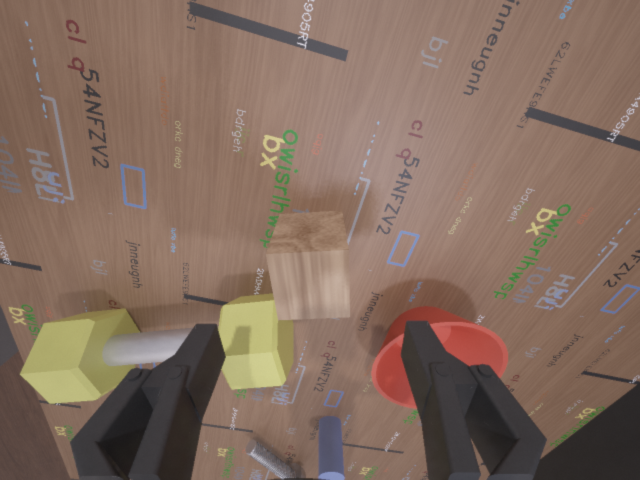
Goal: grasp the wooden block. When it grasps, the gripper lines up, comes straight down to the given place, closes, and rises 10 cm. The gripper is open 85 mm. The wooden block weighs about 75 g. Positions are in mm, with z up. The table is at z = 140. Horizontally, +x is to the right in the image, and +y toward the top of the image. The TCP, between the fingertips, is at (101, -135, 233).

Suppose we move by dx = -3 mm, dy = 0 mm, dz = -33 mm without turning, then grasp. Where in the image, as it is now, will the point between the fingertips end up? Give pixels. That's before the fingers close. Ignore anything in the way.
(307, 293)

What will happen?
The fingers miss it, and close on air.
